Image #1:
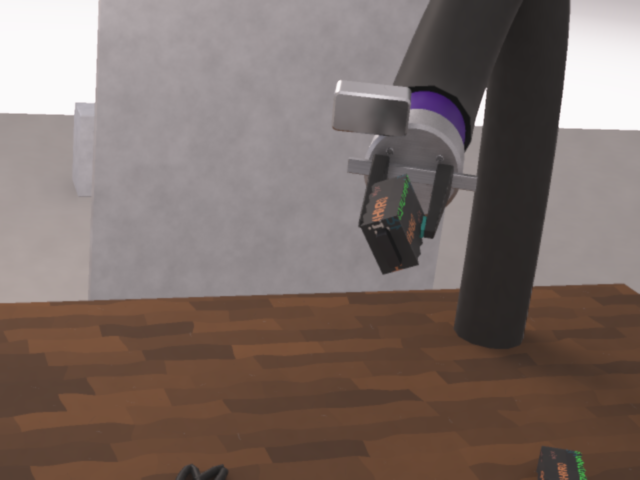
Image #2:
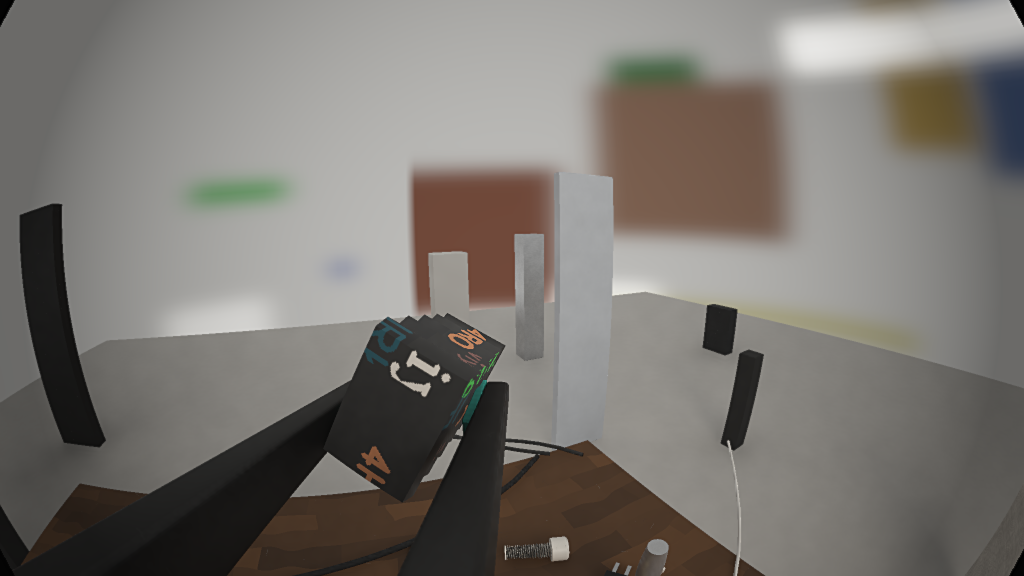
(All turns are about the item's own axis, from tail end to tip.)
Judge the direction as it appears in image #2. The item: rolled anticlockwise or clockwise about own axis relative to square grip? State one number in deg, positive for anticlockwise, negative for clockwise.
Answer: -28
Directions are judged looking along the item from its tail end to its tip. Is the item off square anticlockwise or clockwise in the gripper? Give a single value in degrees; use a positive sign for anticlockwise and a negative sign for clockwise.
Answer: -28
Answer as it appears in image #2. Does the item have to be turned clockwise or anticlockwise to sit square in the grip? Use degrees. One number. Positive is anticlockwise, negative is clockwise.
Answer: 28
